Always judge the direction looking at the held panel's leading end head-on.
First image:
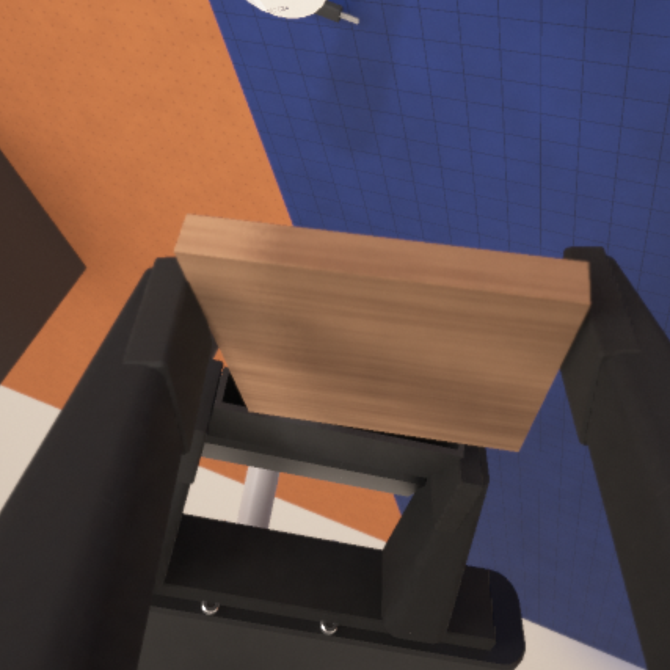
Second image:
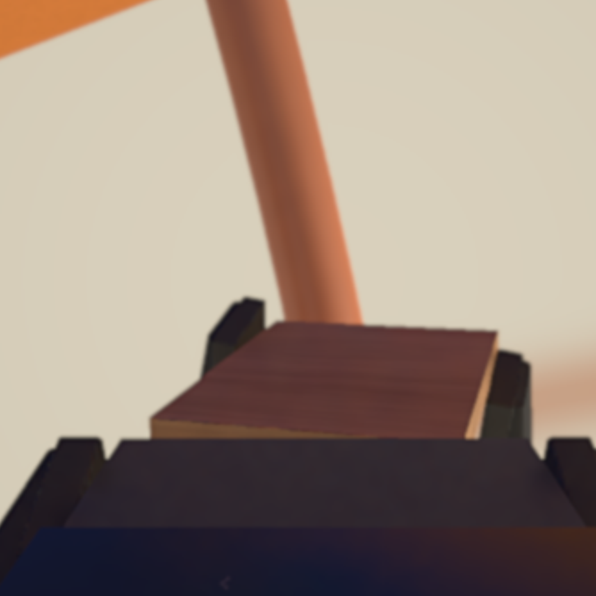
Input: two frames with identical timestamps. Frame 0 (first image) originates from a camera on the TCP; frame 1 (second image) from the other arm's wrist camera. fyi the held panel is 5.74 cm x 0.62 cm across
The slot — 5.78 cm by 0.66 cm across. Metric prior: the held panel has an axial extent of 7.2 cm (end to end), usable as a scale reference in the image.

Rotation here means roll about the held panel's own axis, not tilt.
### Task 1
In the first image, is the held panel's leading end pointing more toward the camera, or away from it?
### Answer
away
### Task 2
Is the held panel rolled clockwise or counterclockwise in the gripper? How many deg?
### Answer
counterclockwise, 9°
